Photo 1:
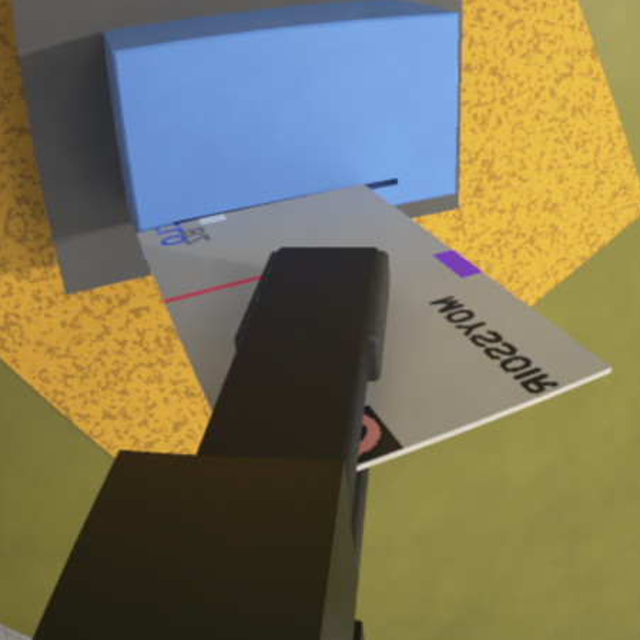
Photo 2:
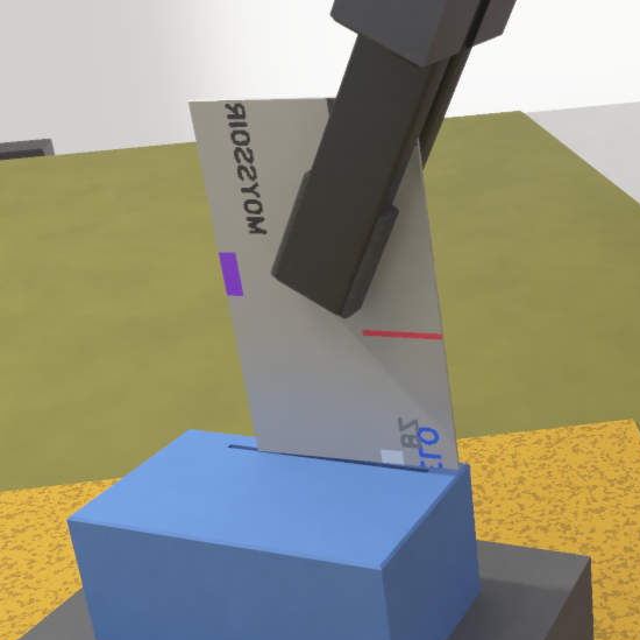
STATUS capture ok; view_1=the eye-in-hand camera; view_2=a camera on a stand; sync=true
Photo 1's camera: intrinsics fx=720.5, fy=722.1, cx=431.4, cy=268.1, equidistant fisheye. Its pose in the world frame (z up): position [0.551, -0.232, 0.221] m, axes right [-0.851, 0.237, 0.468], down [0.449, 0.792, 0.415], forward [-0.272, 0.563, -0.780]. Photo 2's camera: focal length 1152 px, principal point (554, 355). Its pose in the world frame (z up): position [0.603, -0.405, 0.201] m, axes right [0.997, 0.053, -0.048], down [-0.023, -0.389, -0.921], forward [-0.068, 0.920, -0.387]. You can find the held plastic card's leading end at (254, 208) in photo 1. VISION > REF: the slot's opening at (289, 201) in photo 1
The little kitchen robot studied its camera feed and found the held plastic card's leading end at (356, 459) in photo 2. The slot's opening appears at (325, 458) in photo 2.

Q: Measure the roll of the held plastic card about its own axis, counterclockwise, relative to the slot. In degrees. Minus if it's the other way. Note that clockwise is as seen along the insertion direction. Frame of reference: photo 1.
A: 0

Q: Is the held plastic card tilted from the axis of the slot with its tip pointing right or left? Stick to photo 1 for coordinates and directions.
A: Left

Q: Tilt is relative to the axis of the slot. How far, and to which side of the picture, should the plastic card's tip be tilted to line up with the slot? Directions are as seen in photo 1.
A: 2° to the right

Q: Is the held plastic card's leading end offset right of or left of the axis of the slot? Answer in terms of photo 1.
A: Left

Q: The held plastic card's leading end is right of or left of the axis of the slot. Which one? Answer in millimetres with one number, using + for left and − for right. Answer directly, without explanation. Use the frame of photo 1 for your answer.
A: 8.8

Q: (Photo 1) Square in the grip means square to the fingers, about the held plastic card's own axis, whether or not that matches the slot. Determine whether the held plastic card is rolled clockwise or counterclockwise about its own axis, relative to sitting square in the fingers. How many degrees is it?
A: 0°
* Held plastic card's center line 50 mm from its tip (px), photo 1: (342, 308)
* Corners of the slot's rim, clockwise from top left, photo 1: (175, 221), (395, 178), (395, 185), (176, 228)
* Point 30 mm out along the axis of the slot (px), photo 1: (336, 254)
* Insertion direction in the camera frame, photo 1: [-0.47, -0.41, 0.78]
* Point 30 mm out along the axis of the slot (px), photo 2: (309, 343)
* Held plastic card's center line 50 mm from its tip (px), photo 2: (323, 260)
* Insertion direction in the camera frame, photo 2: [0.05, 0.92, 0.39]
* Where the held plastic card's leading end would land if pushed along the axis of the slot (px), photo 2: (356, 463)
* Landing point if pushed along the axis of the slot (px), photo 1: (253, 206)
